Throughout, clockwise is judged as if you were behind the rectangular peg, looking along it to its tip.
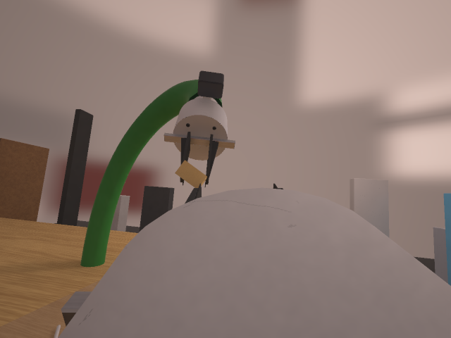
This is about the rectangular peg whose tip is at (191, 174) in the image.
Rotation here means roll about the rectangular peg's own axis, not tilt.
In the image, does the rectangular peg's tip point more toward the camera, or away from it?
Toward
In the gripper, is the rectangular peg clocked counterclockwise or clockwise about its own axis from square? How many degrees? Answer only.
Counterclockwise, 31.0 deg
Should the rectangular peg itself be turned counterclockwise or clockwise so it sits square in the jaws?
Clockwise
